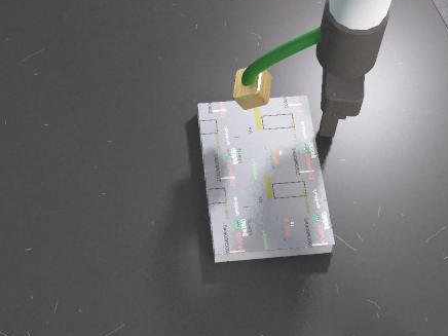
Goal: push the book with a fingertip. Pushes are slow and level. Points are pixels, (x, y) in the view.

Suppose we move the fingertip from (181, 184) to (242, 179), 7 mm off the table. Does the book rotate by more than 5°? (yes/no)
no
